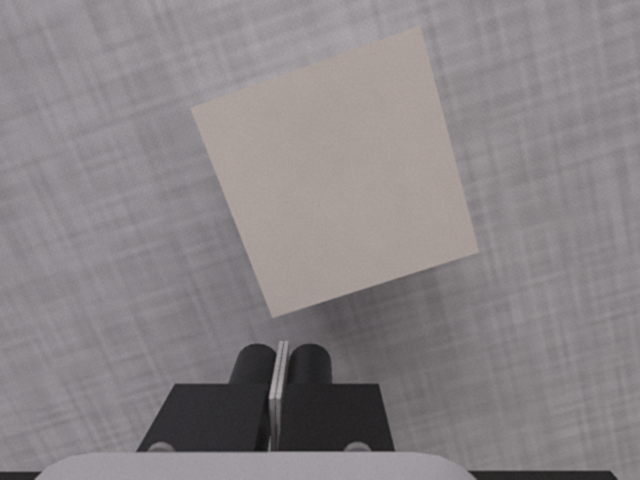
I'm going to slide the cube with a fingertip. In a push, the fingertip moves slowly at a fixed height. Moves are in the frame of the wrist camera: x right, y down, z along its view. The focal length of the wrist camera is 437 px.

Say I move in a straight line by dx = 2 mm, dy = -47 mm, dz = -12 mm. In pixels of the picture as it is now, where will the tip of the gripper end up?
[287, 208]

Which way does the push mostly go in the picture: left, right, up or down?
up

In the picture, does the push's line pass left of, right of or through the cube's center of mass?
Left of it

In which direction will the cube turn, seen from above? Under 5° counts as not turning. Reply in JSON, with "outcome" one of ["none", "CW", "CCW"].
{"outcome": "CW"}
